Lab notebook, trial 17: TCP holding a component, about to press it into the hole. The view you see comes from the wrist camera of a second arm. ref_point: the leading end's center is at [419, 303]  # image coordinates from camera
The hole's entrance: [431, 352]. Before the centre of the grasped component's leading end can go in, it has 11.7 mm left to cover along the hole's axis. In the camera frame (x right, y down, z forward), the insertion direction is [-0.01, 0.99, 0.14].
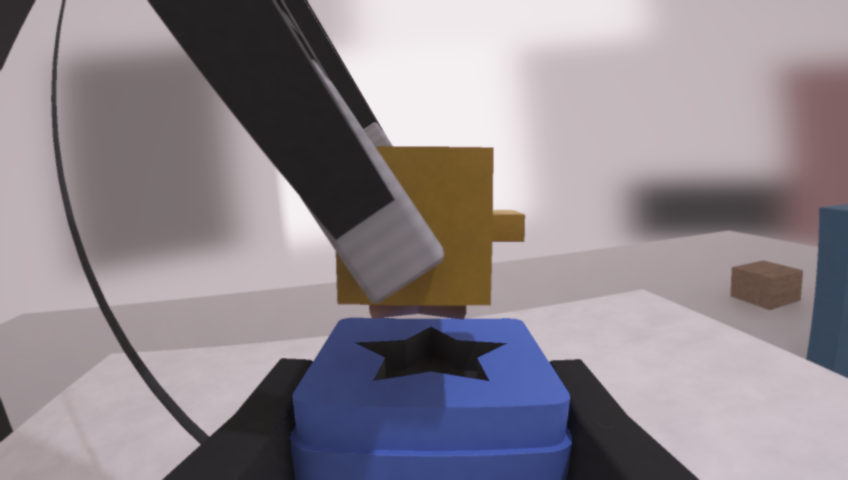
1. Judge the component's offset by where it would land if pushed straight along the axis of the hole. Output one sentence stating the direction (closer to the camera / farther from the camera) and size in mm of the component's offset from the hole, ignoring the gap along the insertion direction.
The component is 2.4 mm closer to the camera.

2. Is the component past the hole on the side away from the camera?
No

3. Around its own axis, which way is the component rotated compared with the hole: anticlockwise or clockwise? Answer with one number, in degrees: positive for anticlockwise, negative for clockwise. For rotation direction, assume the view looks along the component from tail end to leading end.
-0.4

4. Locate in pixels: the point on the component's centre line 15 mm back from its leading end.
[419, 228]

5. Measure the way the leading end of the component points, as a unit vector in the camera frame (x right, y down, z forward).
[-0.01, 0.99, 0.14]

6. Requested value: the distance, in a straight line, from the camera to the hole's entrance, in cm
10.0 cm

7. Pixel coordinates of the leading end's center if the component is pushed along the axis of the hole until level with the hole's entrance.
[419, 356]

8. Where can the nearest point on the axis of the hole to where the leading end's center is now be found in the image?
[431, 300]

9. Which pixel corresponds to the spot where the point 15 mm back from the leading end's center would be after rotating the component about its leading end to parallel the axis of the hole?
[419, 228]
